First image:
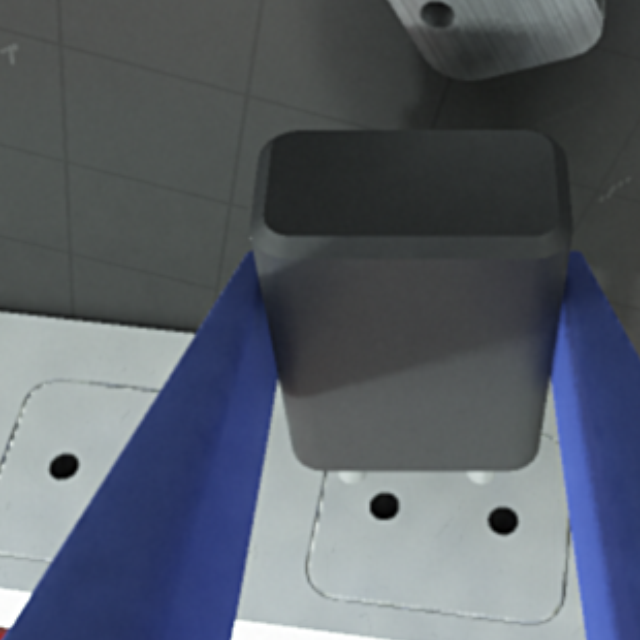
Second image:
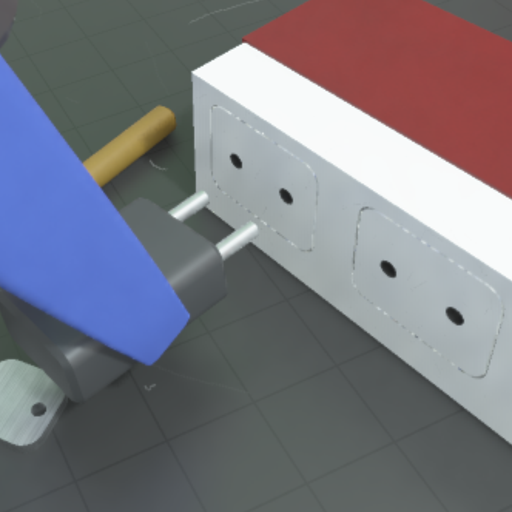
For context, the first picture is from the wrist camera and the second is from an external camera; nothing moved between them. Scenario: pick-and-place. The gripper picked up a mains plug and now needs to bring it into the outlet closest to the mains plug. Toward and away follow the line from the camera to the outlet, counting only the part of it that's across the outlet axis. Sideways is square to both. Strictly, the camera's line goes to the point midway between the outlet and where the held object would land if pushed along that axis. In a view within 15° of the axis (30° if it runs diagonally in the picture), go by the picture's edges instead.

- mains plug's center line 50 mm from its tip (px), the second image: (77, 319)
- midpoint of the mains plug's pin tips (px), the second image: (229, 211)
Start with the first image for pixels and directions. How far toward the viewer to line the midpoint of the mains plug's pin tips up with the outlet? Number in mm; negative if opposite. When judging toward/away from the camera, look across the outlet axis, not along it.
0.1
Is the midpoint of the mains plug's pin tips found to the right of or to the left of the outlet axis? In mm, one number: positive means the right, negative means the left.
-3.9
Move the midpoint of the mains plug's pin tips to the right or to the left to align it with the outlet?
right
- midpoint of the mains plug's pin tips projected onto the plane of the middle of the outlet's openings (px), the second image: (270, 184)
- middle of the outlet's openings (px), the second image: (260, 178)
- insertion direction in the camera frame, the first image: [0.01, 0.55, 0.84]
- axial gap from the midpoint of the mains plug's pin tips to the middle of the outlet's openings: 15.1 mm
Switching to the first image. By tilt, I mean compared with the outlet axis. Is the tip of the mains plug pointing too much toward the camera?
Yes
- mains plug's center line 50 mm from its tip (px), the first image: (413, 258)
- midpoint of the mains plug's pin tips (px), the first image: (417, 472)
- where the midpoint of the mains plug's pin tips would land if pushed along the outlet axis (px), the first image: (419, 513)
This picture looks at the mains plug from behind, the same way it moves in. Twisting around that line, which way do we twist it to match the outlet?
Clockwise.
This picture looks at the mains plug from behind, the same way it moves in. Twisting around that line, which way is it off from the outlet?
Counterclockwise.
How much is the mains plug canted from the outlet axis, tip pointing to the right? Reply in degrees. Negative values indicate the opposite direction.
-1
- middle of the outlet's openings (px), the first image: (443, 513)
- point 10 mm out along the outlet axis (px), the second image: (233, 195)
